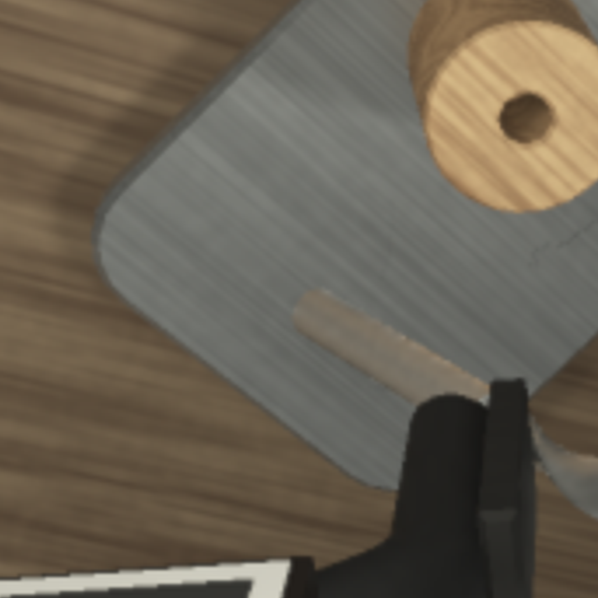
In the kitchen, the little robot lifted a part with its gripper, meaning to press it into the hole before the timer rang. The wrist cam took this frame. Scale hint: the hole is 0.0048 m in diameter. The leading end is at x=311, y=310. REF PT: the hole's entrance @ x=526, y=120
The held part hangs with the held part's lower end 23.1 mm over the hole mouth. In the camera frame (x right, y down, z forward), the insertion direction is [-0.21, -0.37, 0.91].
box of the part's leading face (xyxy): [290, 287, 333, 334]
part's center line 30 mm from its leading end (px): x=553, y=457
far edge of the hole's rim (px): x=531, y=144
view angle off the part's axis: 39°
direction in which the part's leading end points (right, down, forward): [-0.68, -0.30, 0.67]
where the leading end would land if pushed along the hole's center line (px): x=304, y=204
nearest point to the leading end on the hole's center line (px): x=565, y=213
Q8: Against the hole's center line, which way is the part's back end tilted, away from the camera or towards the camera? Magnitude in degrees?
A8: away, 7°
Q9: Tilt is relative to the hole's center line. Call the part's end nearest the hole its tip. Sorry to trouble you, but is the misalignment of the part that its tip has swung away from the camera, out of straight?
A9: No
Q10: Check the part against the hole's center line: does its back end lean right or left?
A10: right
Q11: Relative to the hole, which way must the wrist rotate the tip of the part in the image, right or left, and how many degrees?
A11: Right, 30 degrees
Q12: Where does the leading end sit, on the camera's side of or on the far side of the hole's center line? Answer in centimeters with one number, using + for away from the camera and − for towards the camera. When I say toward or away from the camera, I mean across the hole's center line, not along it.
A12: 0.32
